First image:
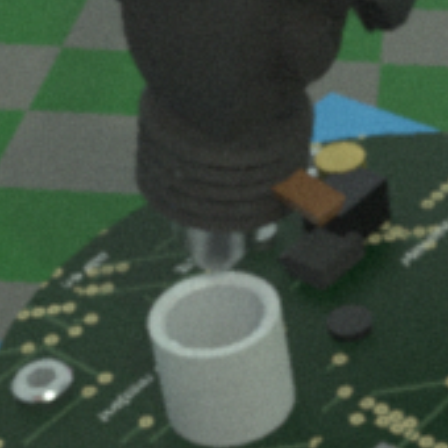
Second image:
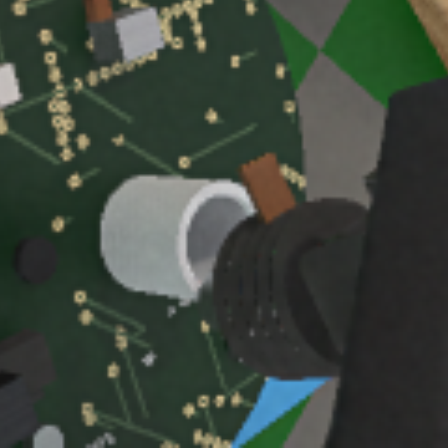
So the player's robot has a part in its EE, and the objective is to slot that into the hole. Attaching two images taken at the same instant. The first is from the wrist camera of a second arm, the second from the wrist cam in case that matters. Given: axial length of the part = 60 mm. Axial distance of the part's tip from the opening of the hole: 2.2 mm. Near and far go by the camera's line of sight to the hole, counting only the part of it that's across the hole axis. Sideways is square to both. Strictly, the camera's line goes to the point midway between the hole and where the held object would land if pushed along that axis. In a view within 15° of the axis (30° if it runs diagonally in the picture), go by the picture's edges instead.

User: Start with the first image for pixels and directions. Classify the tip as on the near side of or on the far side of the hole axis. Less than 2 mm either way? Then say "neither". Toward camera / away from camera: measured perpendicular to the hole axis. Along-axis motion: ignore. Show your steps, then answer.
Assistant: The first image: tip at [214, 254], hole at [214, 313]
The second image: tip at [215, 302], hole at [223, 242]
Let g be the gap along the axis, d the offset away from the first image's camera, and s the offset to the right in the first image
s ≈ 1.2 mm
In the first image it looks 6.2 mm out along the axis: 0.78 g + 0.63 d = 6.2
In the second image it looks 6.7 mm across the axis (down is positive): 0.98 d - 0.22 s = 6.7
Solving: g = 2.2 mm, d = 7.1 mm
=> far side

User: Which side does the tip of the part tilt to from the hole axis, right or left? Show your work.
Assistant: Tip at [214, 254]
30 mm back along its center line: [234, 29]
If it were straight, that would be at [169, 13]
The difference has a component of 60.8 px right
At about 10.25 px/mm, that's 60.8 / 10.25 = 5.9 mm
Its rear end leans asin(5.9 / 30) = 11° that way, so its tip points left
=> left

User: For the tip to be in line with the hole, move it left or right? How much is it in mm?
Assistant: 1.2 mm left

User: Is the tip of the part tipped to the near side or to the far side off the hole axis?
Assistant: far side

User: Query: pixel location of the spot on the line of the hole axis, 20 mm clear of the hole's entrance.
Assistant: [184, 157]

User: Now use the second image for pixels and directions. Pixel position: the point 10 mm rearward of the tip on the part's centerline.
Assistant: [276, 295]

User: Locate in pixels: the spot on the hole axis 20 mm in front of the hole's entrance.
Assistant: [370, 254]

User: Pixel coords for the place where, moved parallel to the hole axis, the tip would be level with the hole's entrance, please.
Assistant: [200, 300]

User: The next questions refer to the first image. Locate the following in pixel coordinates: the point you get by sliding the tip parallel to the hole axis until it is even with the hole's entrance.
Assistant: [217, 270]
